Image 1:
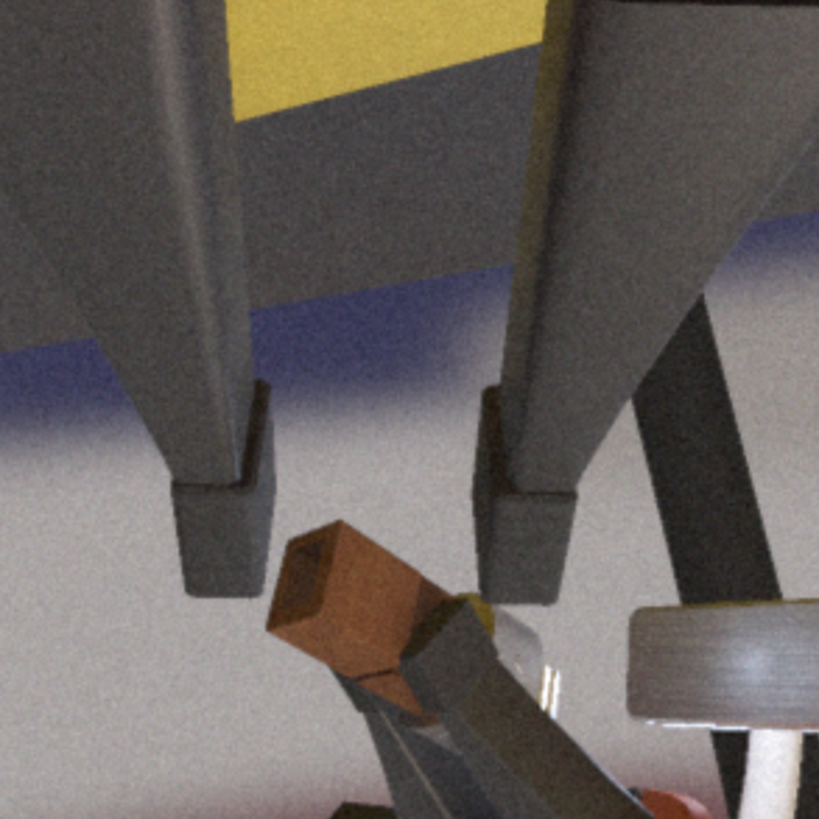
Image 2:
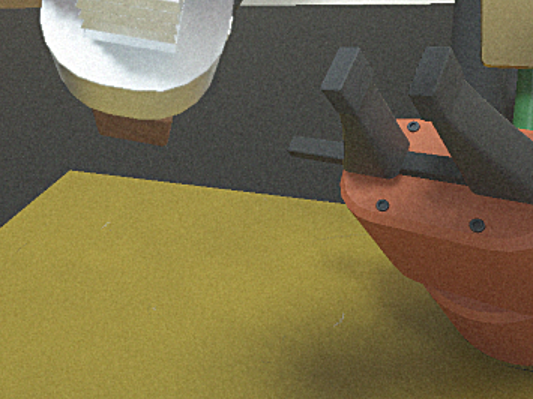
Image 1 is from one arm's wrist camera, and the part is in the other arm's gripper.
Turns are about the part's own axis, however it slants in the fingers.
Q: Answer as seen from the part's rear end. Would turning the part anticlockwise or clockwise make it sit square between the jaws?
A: anticlockwise
